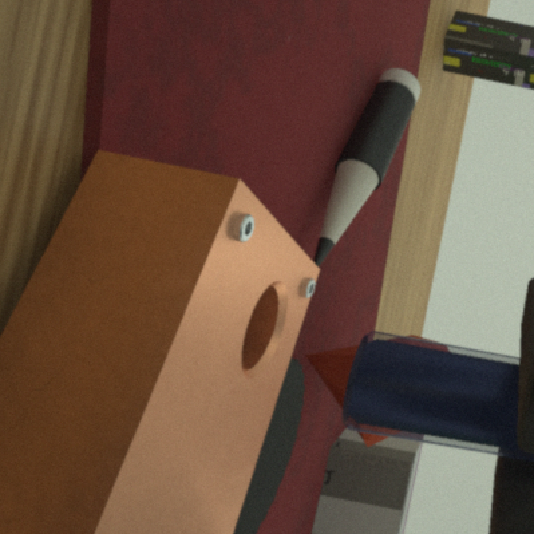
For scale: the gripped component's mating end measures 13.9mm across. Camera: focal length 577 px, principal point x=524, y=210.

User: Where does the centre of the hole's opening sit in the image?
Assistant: x=266, y=328

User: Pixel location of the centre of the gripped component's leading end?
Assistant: x=355, y=377

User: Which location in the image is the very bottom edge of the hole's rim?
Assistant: x=252, y=371

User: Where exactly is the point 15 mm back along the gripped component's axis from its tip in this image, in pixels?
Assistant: x=458, y=396

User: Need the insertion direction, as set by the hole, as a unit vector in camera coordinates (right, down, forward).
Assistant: [-0.98, -0.20, -0.02]

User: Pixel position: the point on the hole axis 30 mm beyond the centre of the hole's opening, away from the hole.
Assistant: x=429, y=361

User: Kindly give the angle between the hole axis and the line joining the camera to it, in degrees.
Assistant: 70.2

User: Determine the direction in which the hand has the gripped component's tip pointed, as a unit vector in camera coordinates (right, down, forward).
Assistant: [-0.98, -0.20, -0.07]

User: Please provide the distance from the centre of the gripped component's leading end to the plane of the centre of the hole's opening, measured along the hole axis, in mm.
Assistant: 22

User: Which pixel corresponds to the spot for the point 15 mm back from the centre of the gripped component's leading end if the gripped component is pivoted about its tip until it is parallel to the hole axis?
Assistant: x=458, y=398

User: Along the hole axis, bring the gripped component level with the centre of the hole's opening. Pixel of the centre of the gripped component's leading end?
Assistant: x=203, y=347

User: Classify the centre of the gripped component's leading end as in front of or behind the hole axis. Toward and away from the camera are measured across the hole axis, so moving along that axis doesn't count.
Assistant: In front

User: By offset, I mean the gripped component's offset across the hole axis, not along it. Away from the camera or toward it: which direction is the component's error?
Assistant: Toward the camera.

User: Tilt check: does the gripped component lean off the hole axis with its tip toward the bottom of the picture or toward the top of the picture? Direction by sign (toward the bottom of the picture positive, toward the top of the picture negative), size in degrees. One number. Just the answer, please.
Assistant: 1.0

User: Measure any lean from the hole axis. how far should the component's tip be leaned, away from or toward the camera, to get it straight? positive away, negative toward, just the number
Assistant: +2.7°

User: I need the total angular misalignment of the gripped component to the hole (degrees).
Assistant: 2.9
